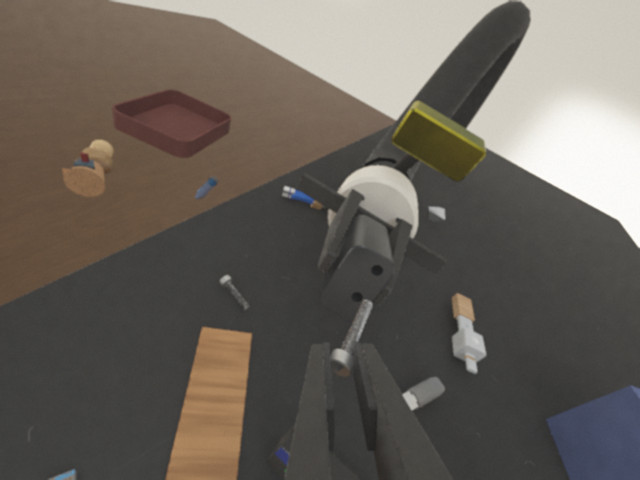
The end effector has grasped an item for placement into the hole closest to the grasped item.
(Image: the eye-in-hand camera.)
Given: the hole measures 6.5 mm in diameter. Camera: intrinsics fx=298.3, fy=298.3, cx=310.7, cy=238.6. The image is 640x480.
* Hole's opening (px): [377, 270]
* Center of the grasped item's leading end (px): [367, 303]
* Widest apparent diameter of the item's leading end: 11 px
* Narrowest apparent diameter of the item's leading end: 7 px
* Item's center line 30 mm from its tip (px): [343, 359]
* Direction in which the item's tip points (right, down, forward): [0.44, -0.55, 0.71]
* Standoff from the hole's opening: 29.0 mm
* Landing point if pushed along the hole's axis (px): [367, 273]

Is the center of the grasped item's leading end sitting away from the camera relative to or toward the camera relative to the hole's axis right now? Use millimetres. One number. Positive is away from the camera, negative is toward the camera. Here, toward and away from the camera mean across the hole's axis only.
2.0

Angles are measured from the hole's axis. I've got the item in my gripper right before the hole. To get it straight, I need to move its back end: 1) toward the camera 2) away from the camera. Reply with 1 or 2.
1

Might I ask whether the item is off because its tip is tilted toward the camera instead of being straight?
Yes

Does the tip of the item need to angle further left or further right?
Further left
